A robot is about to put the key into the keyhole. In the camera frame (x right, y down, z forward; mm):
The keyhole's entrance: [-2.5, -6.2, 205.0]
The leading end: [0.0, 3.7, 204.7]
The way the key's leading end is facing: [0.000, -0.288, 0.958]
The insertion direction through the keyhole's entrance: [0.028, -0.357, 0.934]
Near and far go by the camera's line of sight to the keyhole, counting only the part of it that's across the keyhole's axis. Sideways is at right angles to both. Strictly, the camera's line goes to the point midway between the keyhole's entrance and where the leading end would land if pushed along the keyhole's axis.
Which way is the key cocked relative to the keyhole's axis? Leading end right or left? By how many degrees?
left, 1 degree

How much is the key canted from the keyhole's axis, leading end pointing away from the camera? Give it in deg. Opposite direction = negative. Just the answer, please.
4

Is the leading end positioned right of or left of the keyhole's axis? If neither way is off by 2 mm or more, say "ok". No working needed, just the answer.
right

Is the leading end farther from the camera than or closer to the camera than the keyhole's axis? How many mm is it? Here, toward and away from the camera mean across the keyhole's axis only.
farther, 8.9 mm
